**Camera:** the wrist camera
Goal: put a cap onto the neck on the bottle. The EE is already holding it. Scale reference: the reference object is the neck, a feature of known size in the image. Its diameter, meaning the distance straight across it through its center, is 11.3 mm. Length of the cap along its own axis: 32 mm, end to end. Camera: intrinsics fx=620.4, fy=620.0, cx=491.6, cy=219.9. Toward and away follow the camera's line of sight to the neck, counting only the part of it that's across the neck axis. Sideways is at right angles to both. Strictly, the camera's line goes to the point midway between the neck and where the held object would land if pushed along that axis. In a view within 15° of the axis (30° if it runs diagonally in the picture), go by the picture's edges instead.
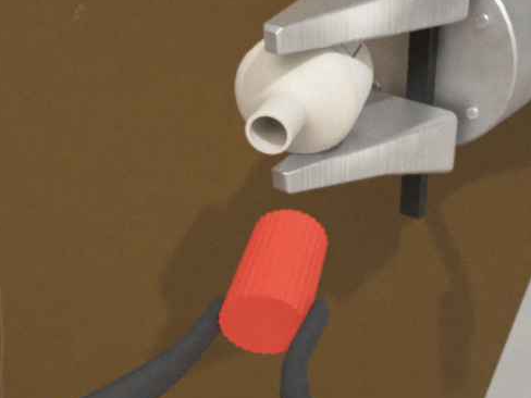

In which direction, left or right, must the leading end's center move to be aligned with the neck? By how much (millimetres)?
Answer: left, 18.3 mm
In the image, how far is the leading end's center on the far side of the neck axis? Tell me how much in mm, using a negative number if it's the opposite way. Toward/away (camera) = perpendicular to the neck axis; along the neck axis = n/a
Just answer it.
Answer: +21.7
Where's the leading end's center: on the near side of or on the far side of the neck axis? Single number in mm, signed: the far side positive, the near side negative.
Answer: +21.7
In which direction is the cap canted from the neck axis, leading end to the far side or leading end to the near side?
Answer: near side
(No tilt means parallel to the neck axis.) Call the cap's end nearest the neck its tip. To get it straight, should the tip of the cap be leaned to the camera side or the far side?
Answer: Lean it 4° to the far side.
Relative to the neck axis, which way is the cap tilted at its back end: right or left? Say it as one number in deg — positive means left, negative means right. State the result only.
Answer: -6
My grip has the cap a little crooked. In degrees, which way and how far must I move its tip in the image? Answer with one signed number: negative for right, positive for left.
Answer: -6°
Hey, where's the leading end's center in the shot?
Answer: (290, 238)
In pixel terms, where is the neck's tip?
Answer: (268, 133)
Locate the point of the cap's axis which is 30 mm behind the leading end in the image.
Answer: (264, 320)
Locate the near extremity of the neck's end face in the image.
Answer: (278, 116)
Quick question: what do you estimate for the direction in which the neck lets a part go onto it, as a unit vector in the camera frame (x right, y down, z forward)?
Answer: [-0.02, -0.50, 0.87]
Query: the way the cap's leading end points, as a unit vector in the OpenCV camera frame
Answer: [-0.06, -0.59, 0.80]
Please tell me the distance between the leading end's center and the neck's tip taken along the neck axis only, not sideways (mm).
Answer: 3.9 mm
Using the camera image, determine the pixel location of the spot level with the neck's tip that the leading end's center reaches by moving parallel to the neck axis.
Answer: (294, 231)
